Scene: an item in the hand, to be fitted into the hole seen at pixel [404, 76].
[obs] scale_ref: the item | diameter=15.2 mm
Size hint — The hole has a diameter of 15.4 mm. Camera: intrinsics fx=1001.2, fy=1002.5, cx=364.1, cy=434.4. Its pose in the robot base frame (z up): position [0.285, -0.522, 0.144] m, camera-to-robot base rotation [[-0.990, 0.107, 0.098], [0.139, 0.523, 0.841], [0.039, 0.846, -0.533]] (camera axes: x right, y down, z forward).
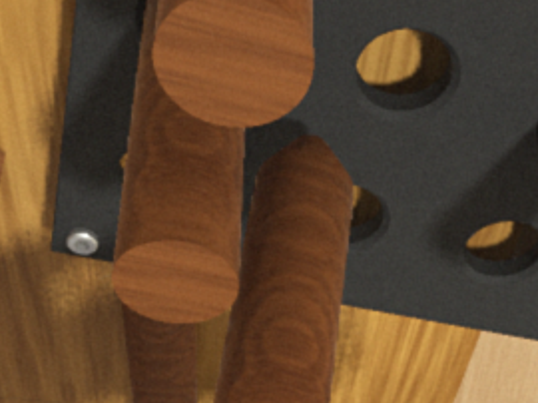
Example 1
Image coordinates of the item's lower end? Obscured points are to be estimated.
(310, 148)
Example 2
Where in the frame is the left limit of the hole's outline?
(356, 79)
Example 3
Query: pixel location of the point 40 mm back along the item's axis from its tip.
(280, 347)
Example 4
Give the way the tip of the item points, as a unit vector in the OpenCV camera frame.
[0.07, -0.84, 0.54]
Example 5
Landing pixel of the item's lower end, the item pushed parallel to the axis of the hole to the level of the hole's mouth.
(310, 112)
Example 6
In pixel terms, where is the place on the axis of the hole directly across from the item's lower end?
(408, 112)
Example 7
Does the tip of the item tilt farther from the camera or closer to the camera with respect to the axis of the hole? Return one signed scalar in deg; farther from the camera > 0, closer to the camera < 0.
1
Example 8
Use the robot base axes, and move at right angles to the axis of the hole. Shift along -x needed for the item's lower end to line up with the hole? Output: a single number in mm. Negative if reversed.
15.9
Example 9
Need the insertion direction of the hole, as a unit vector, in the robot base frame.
[0.00, 0.00, -1.00]
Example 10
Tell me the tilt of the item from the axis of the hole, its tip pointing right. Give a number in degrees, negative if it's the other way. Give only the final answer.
6
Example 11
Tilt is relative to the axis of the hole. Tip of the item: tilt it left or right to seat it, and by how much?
Left by 6°
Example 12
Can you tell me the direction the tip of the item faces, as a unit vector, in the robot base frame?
[-0.11, 0.03, -0.99]
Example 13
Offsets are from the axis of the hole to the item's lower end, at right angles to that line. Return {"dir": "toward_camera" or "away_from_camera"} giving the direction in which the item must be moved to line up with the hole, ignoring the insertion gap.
{"dir": "toward_camera"}
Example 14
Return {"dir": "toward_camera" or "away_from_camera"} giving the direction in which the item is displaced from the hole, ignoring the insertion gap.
{"dir": "away_from_camera"}
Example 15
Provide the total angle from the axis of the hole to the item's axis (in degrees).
7°
